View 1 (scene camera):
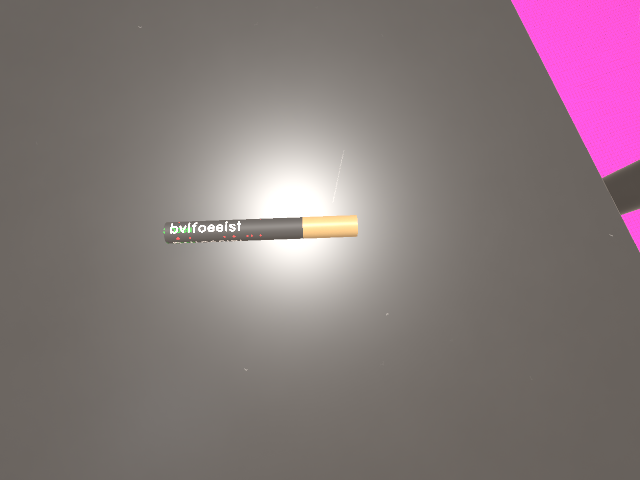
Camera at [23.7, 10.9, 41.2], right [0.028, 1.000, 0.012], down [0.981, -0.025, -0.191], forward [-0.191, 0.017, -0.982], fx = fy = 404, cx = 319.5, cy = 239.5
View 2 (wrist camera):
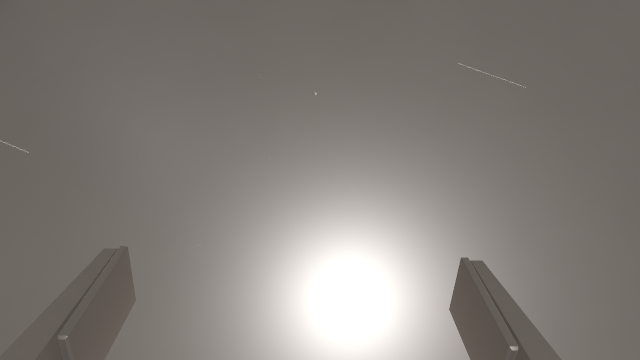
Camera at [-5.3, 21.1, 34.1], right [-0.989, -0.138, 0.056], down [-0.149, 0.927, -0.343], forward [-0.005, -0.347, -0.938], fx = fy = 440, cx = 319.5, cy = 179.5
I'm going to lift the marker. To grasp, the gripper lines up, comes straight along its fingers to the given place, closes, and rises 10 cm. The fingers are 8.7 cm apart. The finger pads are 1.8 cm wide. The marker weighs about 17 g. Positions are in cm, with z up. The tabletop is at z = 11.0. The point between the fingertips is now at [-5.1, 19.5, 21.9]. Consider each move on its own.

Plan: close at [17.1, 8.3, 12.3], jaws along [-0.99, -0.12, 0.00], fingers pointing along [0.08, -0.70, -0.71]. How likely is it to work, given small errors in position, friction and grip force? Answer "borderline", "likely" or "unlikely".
likely

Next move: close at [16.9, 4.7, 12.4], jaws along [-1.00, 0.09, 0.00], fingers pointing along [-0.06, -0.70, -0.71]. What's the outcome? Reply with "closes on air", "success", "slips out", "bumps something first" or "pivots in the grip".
success

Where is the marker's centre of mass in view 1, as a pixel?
[263, 229]

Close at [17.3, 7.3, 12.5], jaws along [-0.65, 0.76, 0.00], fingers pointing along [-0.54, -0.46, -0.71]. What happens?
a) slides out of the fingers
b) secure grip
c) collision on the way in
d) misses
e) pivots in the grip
a

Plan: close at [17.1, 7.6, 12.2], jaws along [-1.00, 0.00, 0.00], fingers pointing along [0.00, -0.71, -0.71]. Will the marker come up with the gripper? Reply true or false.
true

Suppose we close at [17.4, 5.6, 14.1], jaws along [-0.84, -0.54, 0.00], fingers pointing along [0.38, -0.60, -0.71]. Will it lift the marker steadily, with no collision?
No.

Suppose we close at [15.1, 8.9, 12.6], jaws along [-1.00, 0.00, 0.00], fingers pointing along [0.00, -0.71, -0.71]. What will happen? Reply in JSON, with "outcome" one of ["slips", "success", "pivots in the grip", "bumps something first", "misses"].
{"outcome": "success"}

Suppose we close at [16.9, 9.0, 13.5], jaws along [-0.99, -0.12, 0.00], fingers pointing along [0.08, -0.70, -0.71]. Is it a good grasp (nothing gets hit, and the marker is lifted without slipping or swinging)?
No

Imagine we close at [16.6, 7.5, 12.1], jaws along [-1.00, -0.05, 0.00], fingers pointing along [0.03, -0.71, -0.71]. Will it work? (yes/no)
yes

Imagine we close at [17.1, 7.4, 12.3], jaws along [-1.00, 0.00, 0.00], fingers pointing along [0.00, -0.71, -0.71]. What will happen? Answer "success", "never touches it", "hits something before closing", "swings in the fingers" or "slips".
success
